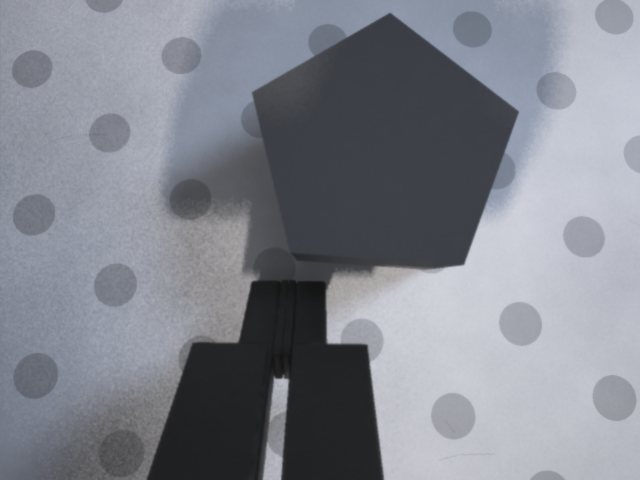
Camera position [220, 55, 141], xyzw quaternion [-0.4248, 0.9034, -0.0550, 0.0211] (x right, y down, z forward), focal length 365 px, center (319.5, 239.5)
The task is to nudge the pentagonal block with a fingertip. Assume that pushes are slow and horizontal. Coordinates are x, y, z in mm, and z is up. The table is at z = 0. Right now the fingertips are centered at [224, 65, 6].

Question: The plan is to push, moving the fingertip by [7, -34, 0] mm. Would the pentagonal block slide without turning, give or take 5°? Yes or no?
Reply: Yes

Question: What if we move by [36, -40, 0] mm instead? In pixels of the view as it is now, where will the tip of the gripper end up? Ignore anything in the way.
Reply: [309, 150]

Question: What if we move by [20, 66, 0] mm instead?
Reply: [109, 368]

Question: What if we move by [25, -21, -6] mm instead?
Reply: [291, 207]
